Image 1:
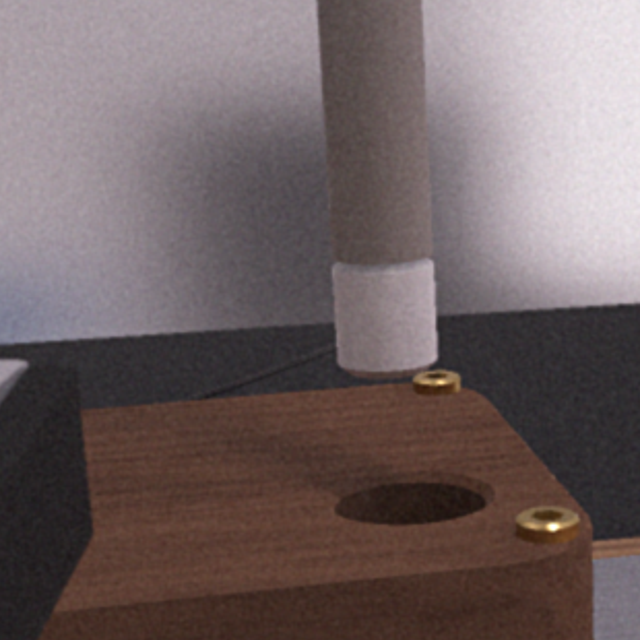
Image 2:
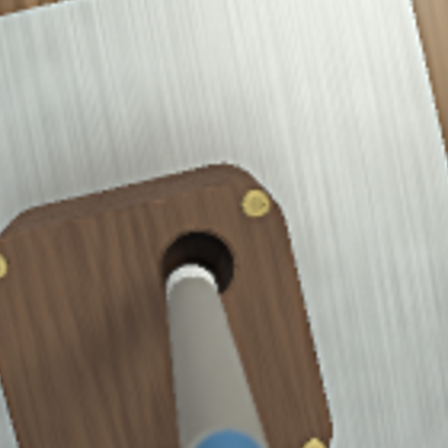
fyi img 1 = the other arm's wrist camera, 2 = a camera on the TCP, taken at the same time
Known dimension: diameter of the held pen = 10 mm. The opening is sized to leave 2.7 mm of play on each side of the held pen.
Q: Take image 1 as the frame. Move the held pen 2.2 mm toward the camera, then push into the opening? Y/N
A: Yes. It's already straight, so go ahead.
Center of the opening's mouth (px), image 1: (409, 496)
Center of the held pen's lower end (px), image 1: (388, 369)
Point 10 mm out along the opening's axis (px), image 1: (405, 402)
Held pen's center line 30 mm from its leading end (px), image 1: (372, 65)
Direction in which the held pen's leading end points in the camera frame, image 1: [0.04, 0.96, 0.29]
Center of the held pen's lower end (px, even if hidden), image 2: (190, 289)
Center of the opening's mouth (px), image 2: (198, 268)
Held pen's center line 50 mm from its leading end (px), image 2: (203, 352)
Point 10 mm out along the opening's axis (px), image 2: (200, 277)
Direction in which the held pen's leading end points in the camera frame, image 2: [-0.02, 0.02, 1.00]
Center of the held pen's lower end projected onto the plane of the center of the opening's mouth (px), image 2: (188, 277)
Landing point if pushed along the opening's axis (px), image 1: (394, 490)

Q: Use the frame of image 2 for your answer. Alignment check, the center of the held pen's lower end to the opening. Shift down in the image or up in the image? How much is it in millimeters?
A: Up, 1.8 mm
